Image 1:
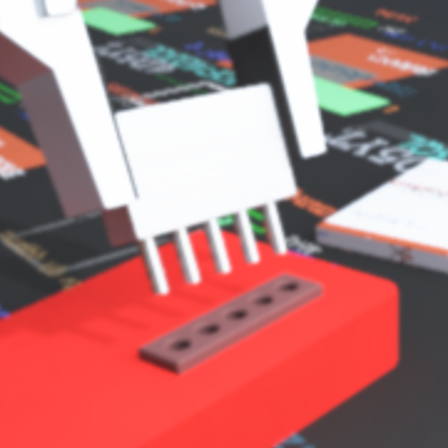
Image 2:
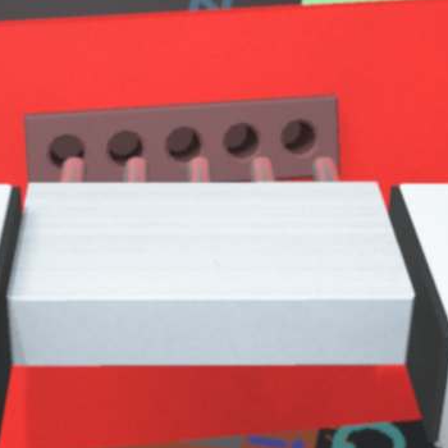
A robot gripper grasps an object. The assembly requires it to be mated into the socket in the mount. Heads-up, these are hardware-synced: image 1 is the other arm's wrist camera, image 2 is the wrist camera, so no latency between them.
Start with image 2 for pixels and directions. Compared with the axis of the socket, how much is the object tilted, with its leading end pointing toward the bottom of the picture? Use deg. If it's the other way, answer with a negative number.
-21
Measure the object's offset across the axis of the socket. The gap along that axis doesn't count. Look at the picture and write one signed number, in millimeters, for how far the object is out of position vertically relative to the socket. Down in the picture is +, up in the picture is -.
+1 mm
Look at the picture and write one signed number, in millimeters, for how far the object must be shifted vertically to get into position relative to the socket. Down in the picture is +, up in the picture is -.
-1 mm
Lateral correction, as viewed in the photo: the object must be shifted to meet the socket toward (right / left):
Left
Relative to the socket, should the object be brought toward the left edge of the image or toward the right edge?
It should be brought toward the left edge.
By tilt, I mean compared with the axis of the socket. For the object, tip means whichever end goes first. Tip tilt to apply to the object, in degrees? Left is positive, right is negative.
+5°
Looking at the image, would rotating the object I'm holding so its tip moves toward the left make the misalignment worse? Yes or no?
No
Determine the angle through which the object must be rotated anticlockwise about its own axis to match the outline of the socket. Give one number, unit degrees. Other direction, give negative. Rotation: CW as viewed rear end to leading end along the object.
+2
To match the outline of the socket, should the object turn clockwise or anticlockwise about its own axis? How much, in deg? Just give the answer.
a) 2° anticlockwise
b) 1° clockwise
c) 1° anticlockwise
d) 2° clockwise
a
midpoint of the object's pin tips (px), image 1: [222, 272]
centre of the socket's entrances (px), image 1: [234, 313]
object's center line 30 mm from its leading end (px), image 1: [180, 118]
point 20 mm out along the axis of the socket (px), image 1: [226, 219]
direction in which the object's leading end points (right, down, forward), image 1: [0.25, 0.93, 0.26]
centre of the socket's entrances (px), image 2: [184, 146]
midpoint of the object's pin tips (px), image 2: [199, 167]
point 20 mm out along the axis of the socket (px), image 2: [203, 172]
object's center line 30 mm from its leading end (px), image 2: [209, 316]
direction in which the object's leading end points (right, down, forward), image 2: [-0.01, -0.45, 0.89]
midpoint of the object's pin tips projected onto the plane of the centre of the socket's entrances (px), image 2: [191, 156]
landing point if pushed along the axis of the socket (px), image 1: [226, 313]
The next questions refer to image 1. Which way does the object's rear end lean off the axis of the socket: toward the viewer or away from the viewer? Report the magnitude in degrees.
away, 19°
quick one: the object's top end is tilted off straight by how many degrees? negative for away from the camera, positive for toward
-19°
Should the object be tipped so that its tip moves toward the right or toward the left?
Its tip should move toward the left.
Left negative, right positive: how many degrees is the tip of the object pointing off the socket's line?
10°
